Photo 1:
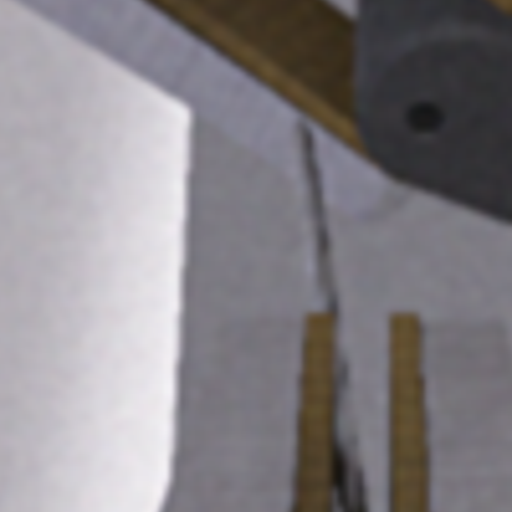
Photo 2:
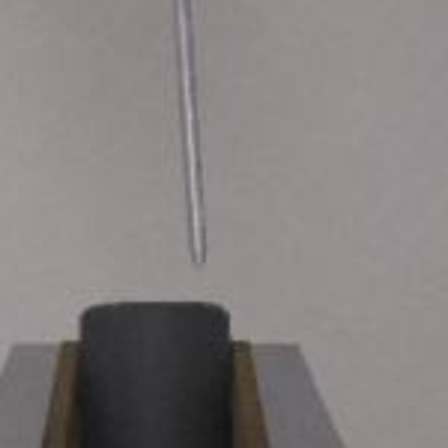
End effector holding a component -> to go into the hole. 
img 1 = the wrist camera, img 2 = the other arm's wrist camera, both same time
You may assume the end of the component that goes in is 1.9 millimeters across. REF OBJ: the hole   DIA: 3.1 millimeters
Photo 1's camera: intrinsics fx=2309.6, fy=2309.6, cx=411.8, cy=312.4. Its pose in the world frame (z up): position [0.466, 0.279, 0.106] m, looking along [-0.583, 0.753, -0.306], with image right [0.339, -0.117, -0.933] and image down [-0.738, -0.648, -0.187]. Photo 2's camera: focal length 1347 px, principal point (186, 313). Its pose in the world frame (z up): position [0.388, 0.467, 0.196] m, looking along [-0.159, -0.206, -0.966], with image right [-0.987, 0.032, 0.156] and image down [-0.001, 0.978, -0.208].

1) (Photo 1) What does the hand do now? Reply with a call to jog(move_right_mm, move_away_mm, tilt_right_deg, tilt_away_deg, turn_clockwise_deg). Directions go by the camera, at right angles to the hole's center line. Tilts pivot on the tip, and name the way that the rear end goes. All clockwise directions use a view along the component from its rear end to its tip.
jog(10.5, 1.5, -6, 0, 0)
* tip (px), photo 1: (299, 118)
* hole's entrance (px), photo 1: (426, 120)
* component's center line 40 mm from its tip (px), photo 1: (344, 440)
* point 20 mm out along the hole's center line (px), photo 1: (431, 265)
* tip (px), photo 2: (199, 276)
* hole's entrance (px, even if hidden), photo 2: (167, 305)
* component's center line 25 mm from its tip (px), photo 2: (184, 53)
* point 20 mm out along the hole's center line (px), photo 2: (165, 132)
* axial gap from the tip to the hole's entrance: 2.1 mm
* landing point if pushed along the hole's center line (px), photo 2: (200, 295)
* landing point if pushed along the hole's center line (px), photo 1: (300, 104)

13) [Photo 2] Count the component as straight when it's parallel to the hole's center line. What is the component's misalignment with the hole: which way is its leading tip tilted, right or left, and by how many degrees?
Right, 3 degrees
